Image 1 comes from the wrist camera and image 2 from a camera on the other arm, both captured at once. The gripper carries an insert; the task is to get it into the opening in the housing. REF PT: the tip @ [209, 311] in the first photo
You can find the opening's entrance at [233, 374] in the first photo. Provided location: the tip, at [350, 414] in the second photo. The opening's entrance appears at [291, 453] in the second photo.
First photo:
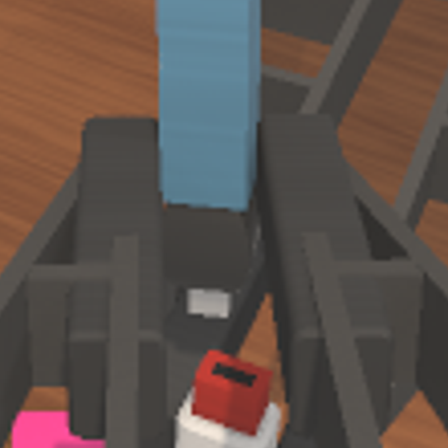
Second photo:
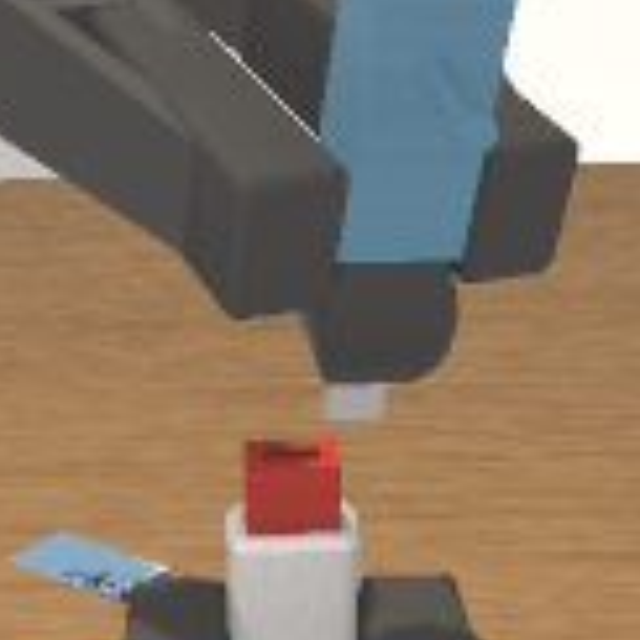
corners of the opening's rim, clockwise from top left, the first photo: [216, 361], [256, 375], [250, 387], [210, 373]
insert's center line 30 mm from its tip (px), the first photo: [210, 67]
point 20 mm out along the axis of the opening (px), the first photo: [247, 241]
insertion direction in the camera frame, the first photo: [-0.02, 0.82, 0.57]
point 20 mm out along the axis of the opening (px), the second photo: [290, 215]
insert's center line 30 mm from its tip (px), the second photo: [416, 47]
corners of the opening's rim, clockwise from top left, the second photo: [261, 448], [320, 447], [321, 458], [262, 459]
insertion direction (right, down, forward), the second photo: [0.03, 0.88, 0.47]
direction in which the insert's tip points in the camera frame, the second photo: [-0.09, 0.79, 0.60]
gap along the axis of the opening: 5.0 mm
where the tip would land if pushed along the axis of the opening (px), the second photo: [349, 470]
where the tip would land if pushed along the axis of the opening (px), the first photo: [206, 342]
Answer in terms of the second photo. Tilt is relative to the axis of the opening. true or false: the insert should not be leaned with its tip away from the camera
true
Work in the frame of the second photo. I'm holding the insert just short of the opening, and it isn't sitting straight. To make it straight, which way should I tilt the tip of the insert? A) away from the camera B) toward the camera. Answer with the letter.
B
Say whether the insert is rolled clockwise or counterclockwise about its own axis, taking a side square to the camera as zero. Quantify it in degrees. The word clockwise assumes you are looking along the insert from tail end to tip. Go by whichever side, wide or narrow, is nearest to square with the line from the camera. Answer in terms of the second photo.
Hard to tell from this view: probably between 10° clockwise and 33° counterclockwise. A closer look or another angle would help.
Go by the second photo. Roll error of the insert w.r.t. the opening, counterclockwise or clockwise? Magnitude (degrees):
Unclear from this view: somewhere between 2° clockwise and 28° counterclockwise. I'd look again from closer, or from another side.
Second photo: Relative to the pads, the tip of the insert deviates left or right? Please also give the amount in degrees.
0°
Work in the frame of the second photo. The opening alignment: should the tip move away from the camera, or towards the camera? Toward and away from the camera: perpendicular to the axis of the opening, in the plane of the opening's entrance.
away
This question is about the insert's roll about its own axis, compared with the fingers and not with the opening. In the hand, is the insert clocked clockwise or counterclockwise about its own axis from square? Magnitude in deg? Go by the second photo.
Can't tell exactly from this view: somewhere between 28° clockwise and 3° counterclockwise. I'd look again from closer, or from another side.
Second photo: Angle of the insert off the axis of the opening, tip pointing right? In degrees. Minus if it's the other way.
-8
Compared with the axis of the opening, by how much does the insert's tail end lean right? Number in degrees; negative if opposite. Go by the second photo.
8
